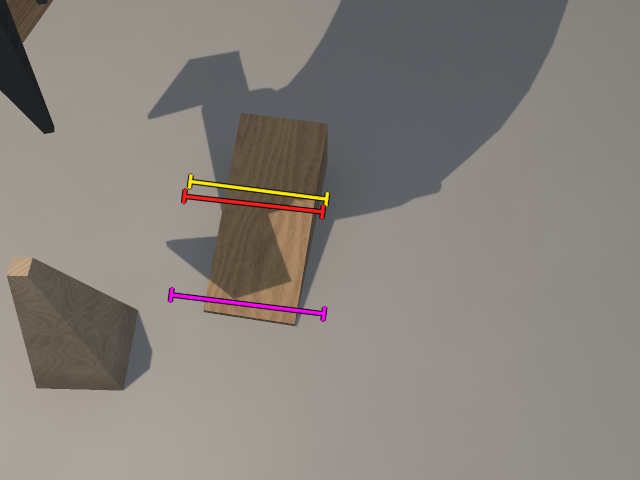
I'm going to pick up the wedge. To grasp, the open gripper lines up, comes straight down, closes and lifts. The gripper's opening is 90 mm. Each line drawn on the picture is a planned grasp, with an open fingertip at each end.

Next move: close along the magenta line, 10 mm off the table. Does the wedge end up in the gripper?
No.
